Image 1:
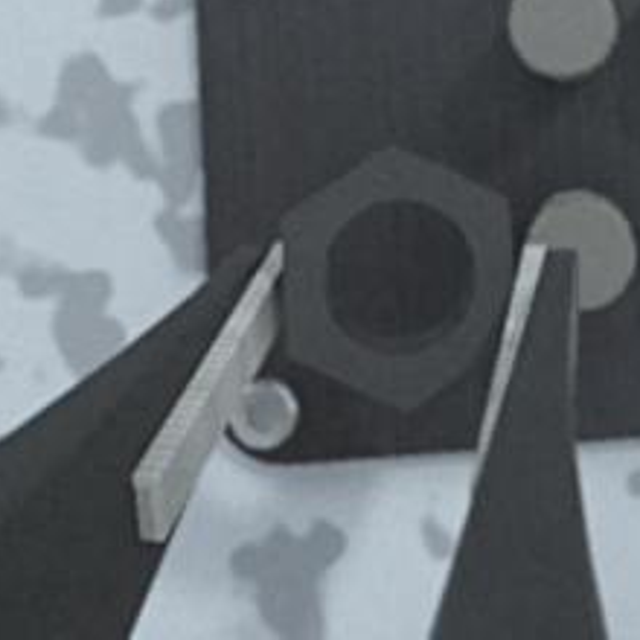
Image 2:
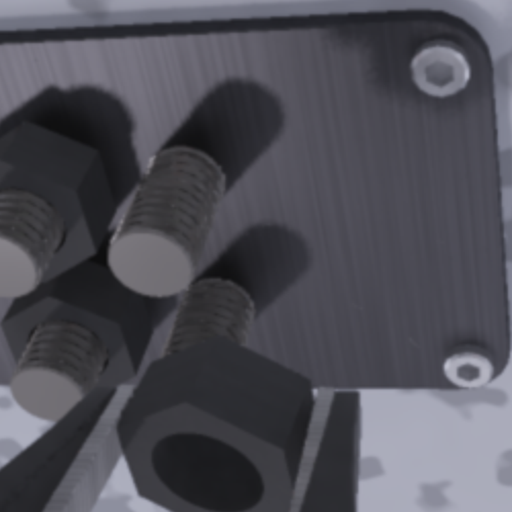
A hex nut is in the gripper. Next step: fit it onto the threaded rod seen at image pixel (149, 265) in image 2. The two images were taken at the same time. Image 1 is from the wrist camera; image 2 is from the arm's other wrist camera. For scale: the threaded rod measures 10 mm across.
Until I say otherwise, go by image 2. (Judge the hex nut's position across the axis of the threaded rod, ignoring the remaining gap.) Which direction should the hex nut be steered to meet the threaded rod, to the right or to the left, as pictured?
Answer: It should be steered to the left.
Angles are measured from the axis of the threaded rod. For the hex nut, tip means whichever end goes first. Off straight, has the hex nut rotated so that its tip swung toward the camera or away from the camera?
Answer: Toward the camera
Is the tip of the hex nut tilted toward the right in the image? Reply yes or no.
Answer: yes
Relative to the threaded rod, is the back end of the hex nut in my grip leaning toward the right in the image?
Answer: No
